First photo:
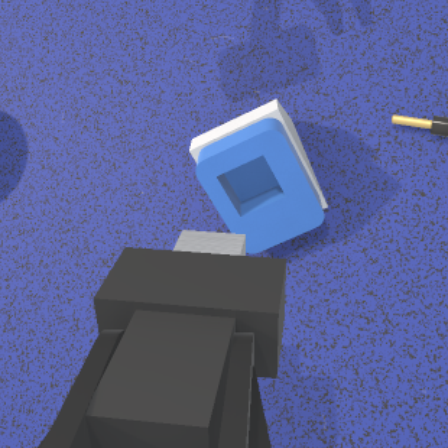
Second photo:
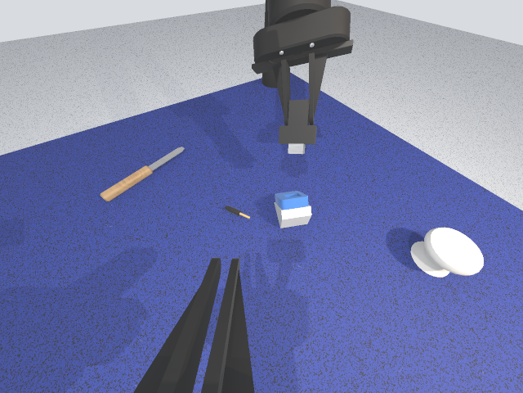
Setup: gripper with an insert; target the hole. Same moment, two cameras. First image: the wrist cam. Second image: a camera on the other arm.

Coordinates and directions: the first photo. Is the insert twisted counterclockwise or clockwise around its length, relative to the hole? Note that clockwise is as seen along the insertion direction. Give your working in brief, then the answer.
Across its leading end, its midline runs from [186, 255] to [244, 259]
Matched to the hole, that would run from [190, 266] to [241, 248]
So it's rolled about 27° clockwise
So: Clockwise

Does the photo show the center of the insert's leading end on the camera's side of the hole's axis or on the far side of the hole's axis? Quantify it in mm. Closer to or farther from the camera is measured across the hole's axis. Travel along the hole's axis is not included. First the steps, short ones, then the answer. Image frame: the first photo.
The first photo: leading end at [215, 257], hole at [251, 186]
The second photo: leading end at [296, 153], hole at [292, 195]
Let g be the gap along the axis, d the offset away from the first photo's camera, and s the offset to the right in the first photo
s ≈ -11.7 mm
In the first photo it looks 21.6 mm out along the axis: 0.47 g + 0.88 d + 0.05 s = 21.6
In the second photo it looks 55.5 mm out along the axis: 0.98 g + 0.2 d + 0.05 s = 55.5
Solving: g = 58.5 mm, d = -6.0 mm
So: 6.0 mm to the camera's side

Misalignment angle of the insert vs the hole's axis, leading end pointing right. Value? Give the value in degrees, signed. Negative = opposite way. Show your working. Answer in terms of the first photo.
Leading end at [215, 257]
50 mm back along its center line: [169, 389]
If it were straight, that would be at [202, 388]
The difference has a component of 33.5 px left
At about 4.5 px/mm, that's 33.5 / 4.5 = 7.4 mm
Its rear end leans asin(7.4 / 50) = 9° that way, so its leading end points right
So: 9

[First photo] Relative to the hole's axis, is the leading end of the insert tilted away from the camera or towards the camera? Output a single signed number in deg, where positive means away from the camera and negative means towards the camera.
-1
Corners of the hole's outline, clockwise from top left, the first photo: [216, 176], [263, 155], [286, 196], [240, 216]
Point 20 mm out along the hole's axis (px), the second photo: [291, 181]
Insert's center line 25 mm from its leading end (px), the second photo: [297, 134]
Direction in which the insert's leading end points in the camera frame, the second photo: [-0.03, 0.97, 0.24]
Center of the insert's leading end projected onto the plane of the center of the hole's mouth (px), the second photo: [299, 196]
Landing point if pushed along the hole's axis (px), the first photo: [223, 173]

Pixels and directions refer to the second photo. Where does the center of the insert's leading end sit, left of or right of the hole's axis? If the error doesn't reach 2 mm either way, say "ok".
Right

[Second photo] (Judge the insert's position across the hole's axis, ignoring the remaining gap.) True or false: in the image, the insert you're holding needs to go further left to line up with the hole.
True

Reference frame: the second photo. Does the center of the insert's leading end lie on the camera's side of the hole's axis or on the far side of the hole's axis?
Camera's side

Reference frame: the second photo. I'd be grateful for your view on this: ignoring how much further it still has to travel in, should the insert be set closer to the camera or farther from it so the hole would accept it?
farther
